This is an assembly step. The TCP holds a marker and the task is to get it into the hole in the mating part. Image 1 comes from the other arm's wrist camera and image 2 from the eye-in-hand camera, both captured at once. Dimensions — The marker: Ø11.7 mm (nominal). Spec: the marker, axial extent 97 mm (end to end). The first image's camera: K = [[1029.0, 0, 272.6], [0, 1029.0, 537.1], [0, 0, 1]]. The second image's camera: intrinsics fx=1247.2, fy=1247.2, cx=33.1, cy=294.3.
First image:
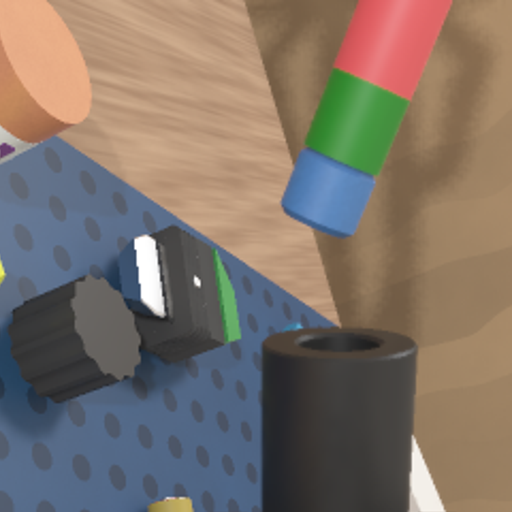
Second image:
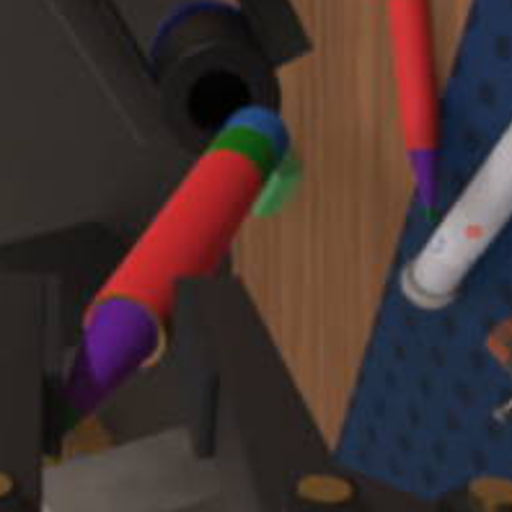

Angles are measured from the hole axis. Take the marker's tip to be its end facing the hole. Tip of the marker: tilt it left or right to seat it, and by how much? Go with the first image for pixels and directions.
Right by 22°
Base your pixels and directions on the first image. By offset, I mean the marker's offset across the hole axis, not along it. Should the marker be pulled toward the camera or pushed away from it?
pulled
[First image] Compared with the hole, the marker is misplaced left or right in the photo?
Left
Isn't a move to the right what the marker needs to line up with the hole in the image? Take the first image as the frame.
Yes
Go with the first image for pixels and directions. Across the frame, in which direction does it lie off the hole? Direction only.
left
